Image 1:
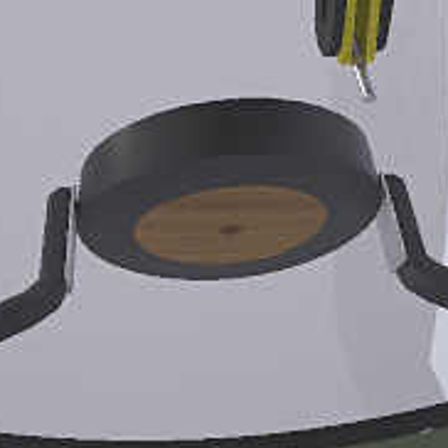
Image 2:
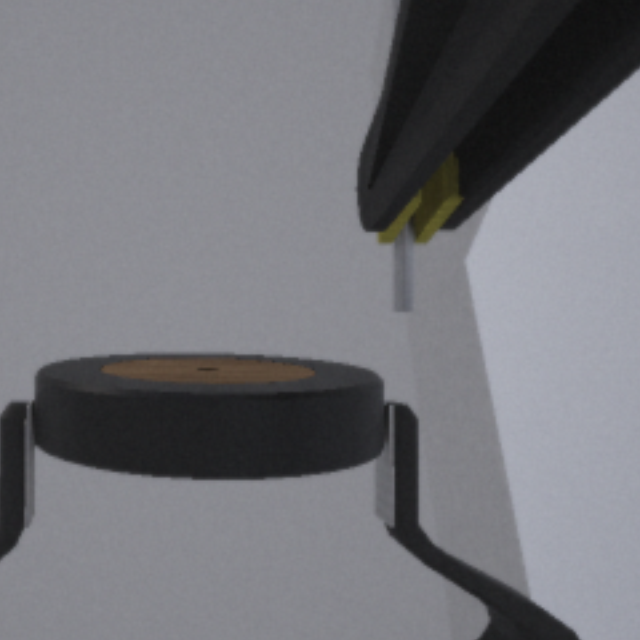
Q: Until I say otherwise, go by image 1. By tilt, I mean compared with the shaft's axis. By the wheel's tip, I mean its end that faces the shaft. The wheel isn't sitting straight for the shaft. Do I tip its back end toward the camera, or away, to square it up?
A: Toward
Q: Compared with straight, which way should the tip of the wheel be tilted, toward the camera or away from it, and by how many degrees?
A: Away from the camera, 2°
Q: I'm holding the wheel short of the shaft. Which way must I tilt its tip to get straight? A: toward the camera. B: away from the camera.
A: B
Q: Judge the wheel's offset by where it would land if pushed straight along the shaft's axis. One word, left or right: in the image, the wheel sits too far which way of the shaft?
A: left
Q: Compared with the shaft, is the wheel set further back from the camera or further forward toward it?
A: Further back
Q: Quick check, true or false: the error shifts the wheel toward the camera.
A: False
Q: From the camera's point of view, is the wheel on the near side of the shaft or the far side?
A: The far side.
